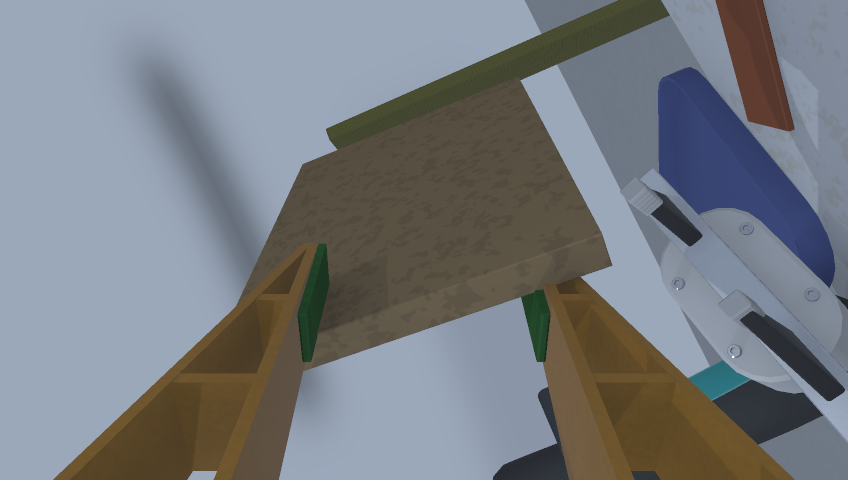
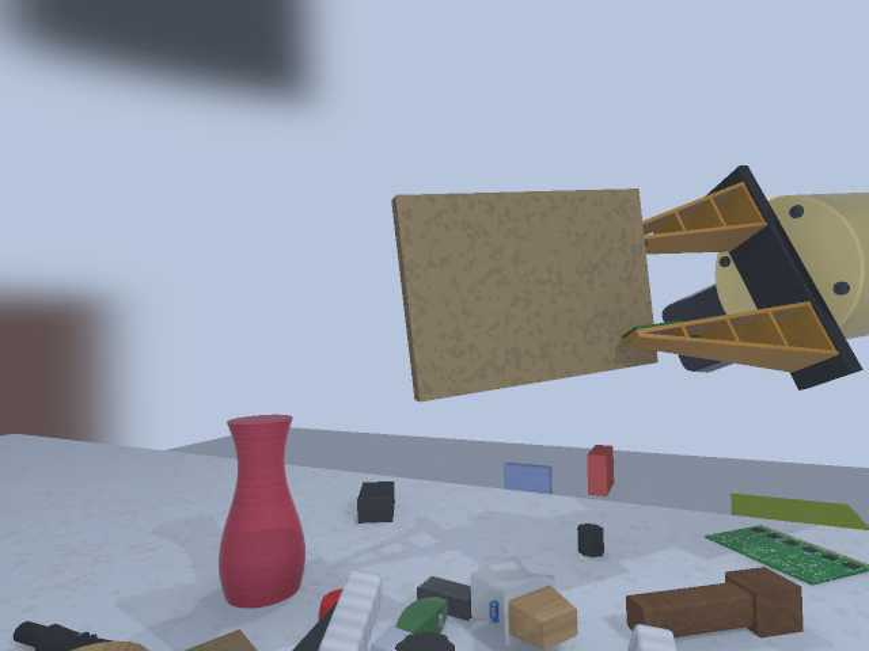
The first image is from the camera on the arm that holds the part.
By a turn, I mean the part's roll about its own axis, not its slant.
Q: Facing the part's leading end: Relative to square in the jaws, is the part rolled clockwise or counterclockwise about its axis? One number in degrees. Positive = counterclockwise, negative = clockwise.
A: -22.6

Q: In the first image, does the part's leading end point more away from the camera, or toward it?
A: away
